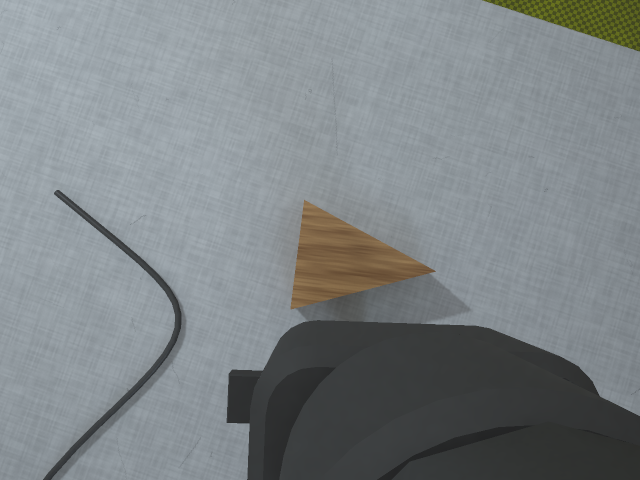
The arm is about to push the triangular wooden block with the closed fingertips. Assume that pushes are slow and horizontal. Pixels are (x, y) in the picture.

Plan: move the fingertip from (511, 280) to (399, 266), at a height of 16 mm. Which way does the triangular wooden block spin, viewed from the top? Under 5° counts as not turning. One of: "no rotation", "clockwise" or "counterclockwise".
no rotation
